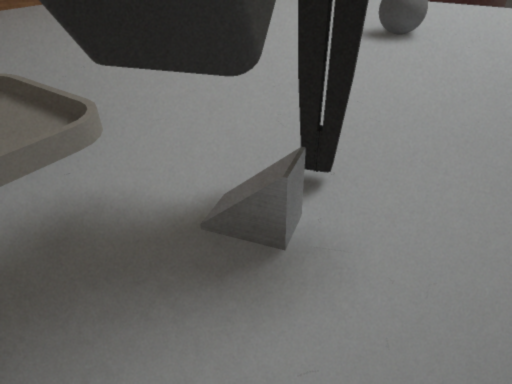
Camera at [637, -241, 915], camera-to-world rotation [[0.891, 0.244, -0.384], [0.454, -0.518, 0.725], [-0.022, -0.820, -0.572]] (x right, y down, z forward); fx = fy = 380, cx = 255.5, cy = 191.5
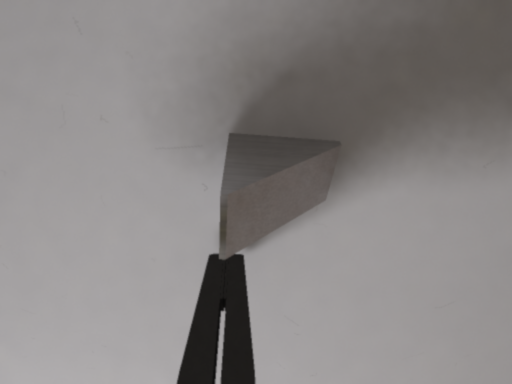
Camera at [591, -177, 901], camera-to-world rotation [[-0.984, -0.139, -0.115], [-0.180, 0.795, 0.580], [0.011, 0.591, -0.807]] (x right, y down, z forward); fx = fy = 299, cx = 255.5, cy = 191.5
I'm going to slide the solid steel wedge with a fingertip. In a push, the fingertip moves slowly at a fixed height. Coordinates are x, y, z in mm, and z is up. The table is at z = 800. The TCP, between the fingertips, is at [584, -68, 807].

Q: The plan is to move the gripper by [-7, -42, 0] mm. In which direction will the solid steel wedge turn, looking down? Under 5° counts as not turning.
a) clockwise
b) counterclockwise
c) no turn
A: c
